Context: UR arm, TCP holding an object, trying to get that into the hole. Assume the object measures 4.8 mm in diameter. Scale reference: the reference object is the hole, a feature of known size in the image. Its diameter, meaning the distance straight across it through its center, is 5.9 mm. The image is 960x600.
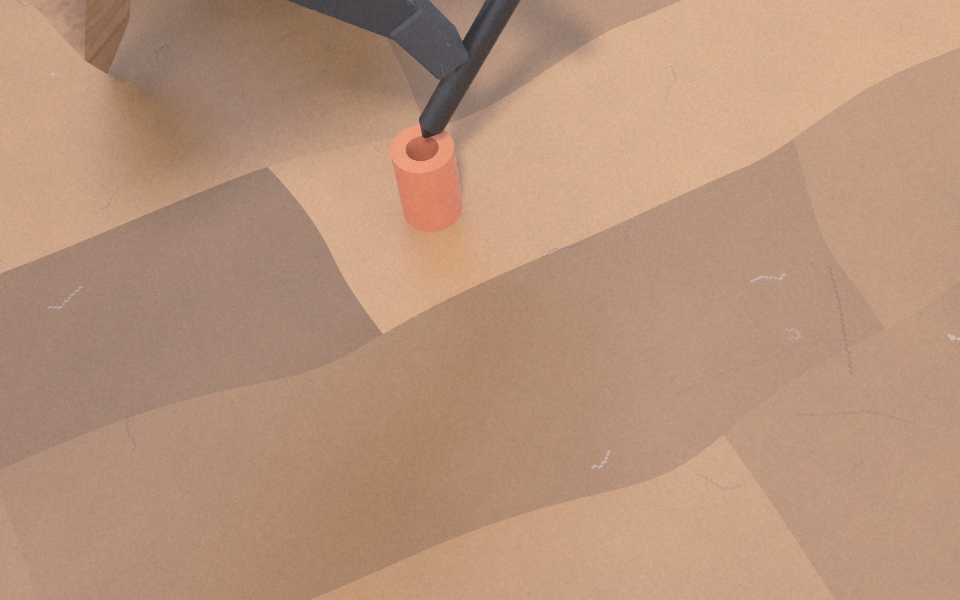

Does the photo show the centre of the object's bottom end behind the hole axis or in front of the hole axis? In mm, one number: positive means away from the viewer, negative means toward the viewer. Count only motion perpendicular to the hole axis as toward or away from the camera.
1

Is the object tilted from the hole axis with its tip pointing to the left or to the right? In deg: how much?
Left, 32°

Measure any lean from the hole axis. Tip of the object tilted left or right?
Left

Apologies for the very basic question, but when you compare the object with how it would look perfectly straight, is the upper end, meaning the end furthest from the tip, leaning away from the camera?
Yes

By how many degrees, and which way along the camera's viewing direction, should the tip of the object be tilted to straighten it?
5° away from the camera

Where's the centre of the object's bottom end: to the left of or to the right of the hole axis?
Right
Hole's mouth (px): (422, 148)
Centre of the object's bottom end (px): (424, 136)
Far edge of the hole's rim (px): (419, 136)
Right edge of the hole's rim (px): (438, 145)
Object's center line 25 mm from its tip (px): (487, 26)
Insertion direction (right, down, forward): [0.08, 0.55, 0.83]
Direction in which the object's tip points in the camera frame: [-0.44, 0.62, 0.65]
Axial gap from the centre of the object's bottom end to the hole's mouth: 2 mm
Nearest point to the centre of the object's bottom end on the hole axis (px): (420, 140)
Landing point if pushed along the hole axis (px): (425, 143)
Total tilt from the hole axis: 32°
